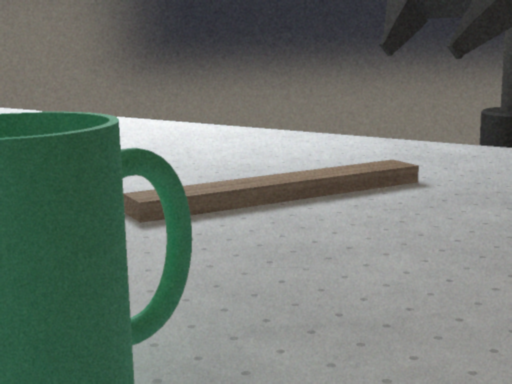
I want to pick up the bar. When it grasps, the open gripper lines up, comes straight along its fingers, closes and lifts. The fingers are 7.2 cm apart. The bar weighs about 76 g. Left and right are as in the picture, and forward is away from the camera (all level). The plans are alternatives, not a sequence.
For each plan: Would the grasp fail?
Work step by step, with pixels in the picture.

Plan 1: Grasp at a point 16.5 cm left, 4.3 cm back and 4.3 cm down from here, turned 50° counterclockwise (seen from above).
Open fingertips: (152, 117) and (249, 118)
Their height above the table: 6.7 cm
Way in: clear.
Between the pads: nothing. They close 7.0 cm to the side of it.
Answer: Yes.

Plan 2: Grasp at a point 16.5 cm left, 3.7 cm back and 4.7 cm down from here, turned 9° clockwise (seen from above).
Open fingertips: (187, 118) and (216, 129)
Their height above the table: 6.3 cm
Way in: clear.
Between the pads: nothing. They close 6.3 cm to the side of it.
Answer: Yes.
